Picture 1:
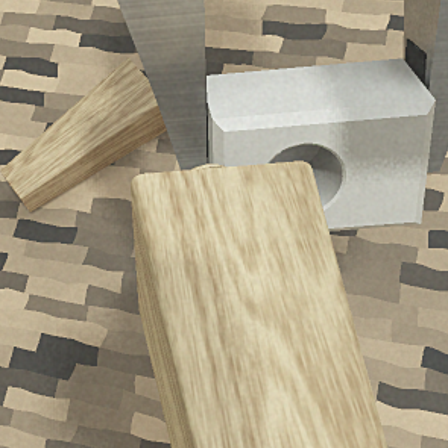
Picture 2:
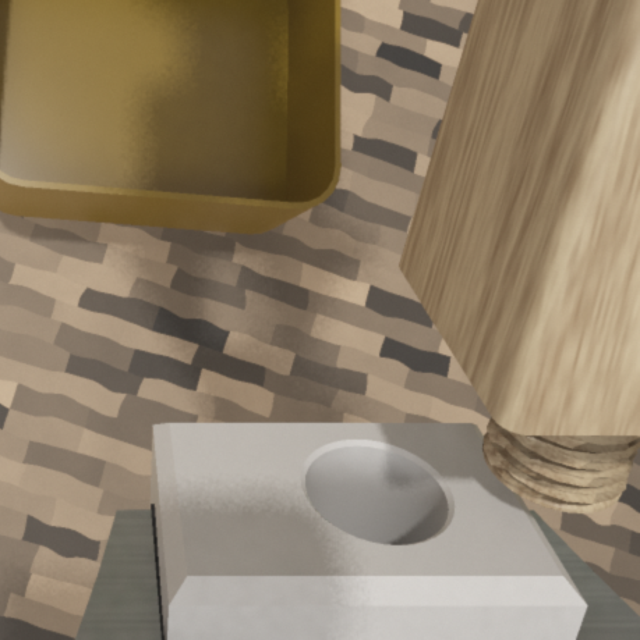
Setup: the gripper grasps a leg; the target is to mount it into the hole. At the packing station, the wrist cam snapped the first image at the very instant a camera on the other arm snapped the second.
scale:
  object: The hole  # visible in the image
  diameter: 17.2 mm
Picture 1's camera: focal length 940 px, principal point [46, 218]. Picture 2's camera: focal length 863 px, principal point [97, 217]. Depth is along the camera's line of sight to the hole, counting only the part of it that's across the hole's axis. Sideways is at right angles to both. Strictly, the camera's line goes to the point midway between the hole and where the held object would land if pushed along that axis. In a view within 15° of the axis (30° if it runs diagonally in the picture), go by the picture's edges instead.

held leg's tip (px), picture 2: [549, 468]
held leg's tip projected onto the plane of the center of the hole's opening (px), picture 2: [542, 492]

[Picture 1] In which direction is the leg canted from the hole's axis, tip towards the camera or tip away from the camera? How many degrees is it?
away, 1°

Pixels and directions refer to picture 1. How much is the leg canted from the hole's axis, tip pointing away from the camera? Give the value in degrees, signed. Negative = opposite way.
1
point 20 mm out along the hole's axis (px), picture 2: [400, 354]
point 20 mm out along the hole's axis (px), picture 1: [323, 230]
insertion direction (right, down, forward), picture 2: [0.00, 0.90, 0.43]
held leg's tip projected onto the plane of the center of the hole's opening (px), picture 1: [207, 186]
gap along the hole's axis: 3.8 mm
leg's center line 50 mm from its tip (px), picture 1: [245, 339]
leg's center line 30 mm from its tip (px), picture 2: [616, 253]
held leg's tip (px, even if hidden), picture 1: [209, 195]
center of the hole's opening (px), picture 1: [302, 181]
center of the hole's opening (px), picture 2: [376, 488]
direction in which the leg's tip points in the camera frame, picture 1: [0.03, -0.51, 0.86]
